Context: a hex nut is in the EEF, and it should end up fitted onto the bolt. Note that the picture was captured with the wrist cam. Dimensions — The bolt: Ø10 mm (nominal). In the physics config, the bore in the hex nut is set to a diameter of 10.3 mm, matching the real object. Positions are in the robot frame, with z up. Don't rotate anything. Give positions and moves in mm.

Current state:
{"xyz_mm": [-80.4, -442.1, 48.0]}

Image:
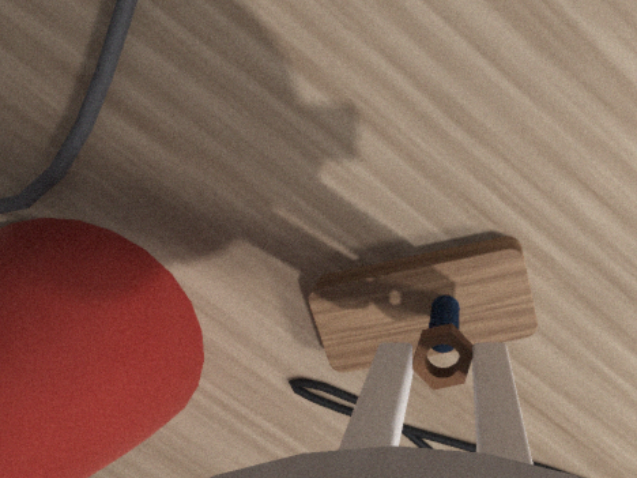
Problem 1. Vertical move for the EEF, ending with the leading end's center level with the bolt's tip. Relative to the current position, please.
[0.0, 0.0, -6.2]

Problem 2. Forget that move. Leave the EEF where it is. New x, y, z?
[-80.4, -442.1, 48.0]
